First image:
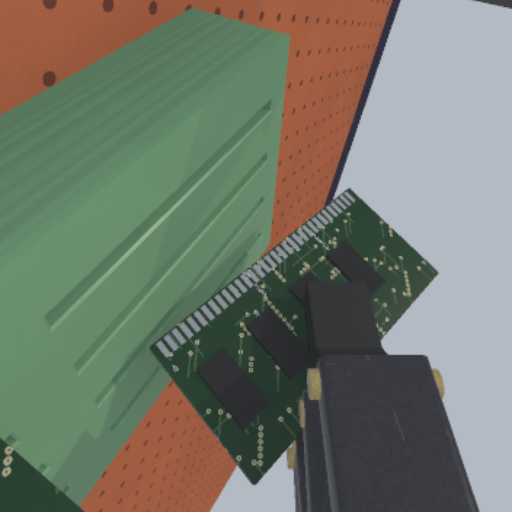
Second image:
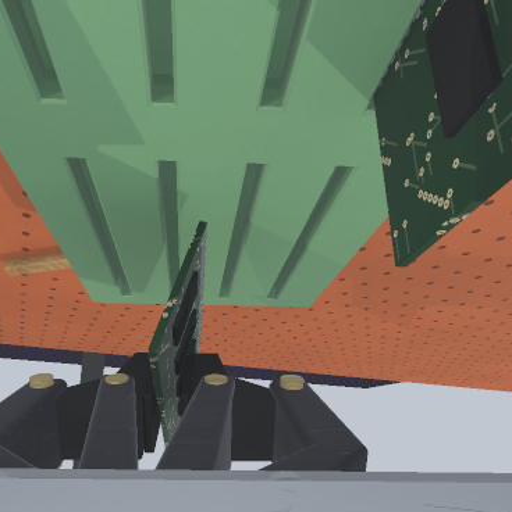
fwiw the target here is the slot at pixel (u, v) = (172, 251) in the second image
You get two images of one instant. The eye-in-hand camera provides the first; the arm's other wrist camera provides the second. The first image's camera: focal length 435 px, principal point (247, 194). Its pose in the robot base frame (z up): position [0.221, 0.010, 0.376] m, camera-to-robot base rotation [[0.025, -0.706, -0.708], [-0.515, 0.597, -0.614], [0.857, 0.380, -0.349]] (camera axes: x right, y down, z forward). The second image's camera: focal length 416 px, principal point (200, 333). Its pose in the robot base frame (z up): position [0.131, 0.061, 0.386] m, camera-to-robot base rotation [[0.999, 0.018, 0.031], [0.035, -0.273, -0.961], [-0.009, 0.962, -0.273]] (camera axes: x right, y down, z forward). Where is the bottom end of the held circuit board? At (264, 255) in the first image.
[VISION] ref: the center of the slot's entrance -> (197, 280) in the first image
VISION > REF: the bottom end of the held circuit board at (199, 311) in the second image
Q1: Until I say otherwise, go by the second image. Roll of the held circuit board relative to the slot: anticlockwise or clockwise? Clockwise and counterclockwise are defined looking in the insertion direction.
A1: anticlockwise
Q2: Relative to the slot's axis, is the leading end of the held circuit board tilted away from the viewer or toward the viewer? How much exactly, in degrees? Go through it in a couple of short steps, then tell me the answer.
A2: If it were straight, the held circuit board would be seen about 71° from end-on
It's seen about 57° from end-on
Its back end leans 71 - 57 = 14° toward the viewer, so its leading end points away from the viewer
So: 14° away
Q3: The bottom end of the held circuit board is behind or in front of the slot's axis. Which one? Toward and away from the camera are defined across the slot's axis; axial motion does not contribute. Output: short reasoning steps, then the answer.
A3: The second image: leading end at (199, 311), slot at (172, 251)
The first image: leading end at (264, 255), slot at (197, 280)
Let g be the gap along the axis, d the offset away from the second image's camera, and s the offset to the right in the second image
s ≈ 7.8 mm
In the second image it looks 16.2 mm out along the axis: 0.89 g + 0.45 d - 0.02 s = 16.2
In the first image it looks -12.8 mm across the axis (down is positive): -0.89 d - 0.46 s = -12.8
Solving: g = 13.1 mm, d = 10.4 mm
So: behind
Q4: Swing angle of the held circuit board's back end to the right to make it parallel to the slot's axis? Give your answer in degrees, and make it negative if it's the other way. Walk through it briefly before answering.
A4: Leading end at (199, 311)
30 mm back along its center line: (165, 408)
If it were straight, that would be at (198, 419)
The difference has a component of 33.0 px to the left
At about 3.97 px/mm, that's 33.0 / 3.97 = 8.3 mm
Its back end leans asin(8.3 / 30) = 16° that way, so its leading end points to the right
So: 16
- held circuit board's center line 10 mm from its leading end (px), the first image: (292, 286)
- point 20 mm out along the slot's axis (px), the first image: (266, 318)
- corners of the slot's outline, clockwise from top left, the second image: (157, 162), (176, 162), (180, 298), (170, 297)
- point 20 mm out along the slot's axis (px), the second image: (170, 323)
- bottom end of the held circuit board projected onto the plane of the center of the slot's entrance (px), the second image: (200, 268)
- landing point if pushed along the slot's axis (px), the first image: (220, 234)
